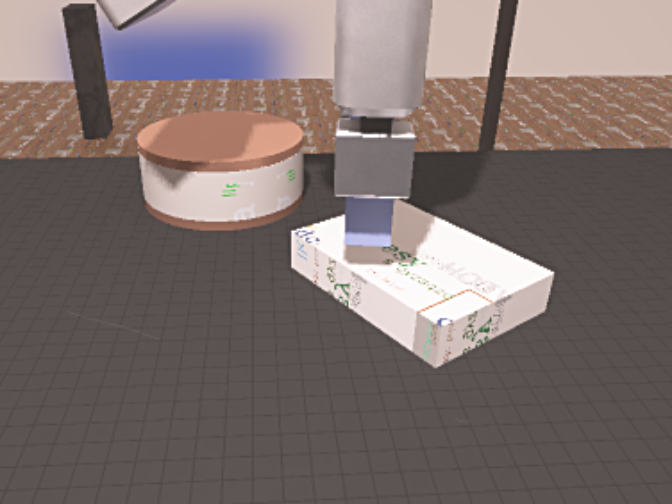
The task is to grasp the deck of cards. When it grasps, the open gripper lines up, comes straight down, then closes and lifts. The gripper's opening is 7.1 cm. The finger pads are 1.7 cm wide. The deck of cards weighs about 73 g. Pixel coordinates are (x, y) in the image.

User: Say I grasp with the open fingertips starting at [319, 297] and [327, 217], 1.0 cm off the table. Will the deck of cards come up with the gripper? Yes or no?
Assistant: No
